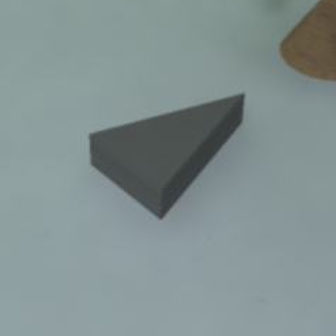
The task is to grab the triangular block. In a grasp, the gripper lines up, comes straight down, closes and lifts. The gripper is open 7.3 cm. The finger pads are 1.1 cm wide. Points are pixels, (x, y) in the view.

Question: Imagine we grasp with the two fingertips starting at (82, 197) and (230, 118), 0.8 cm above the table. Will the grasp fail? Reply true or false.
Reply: true
